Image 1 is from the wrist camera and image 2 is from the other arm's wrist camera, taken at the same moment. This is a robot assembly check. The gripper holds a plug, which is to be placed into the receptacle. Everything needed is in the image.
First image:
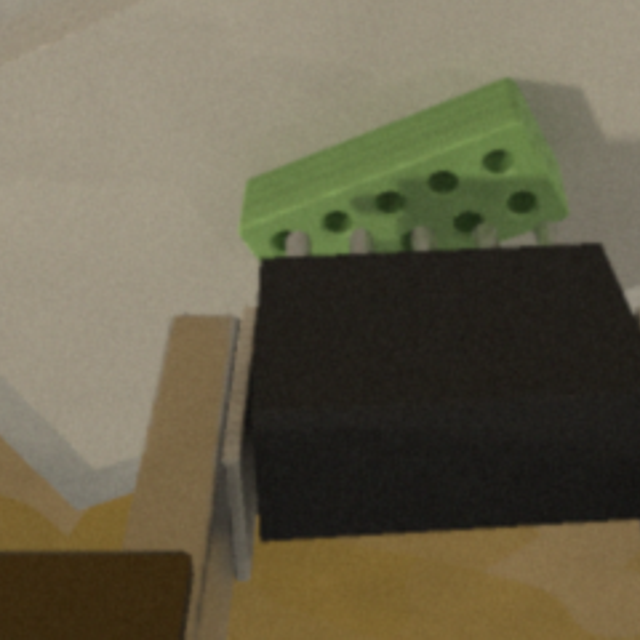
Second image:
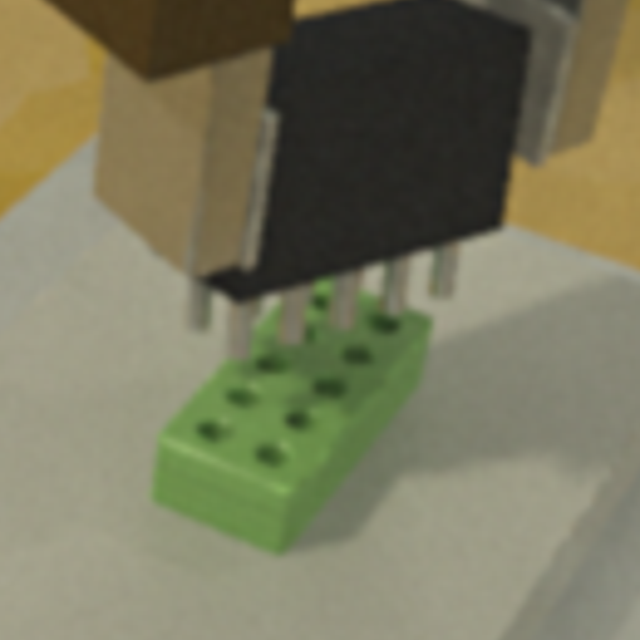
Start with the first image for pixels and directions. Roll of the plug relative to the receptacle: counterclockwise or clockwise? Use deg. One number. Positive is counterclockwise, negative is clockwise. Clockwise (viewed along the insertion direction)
-26
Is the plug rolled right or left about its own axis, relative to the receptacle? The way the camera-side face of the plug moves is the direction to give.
Right
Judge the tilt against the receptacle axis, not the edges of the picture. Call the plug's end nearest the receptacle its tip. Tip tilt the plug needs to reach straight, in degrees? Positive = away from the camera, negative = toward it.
-9°
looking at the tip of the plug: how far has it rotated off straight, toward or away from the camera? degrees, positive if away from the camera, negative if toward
+9°
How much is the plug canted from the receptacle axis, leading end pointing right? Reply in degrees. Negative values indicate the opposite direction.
-4
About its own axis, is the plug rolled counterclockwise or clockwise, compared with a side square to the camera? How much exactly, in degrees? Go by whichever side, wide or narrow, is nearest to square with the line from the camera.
Clockwise, 9°
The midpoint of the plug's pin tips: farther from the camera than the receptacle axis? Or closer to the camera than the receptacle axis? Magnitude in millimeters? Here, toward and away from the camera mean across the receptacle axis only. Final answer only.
Closer, 0.9 mm
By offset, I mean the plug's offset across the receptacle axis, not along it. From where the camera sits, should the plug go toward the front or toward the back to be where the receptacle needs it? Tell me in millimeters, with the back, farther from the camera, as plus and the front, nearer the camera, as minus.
+0.9 mm
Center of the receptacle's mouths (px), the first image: x=402, y=224
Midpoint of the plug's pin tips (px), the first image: x=422, y=262
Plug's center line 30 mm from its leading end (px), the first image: x=453, y=430
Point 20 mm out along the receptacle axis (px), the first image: x=406, y=337
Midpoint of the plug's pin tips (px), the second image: x=320, y=310
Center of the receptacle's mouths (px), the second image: x=301, y=373
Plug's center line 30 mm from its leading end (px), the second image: x=346, y=79
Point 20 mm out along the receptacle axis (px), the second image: x=325, y=241
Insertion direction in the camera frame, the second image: [-0.04, 0.75, 0.66]
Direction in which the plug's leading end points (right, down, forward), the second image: [-0.01, 0.85, 0.53]
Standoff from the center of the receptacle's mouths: 8.3 mm
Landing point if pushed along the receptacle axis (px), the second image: x=311, y=363
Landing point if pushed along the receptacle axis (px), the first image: x=420, y=218
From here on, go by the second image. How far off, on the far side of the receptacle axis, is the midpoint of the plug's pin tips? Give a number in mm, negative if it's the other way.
2.4
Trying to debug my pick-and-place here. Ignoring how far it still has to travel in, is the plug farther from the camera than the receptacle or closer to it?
Farther
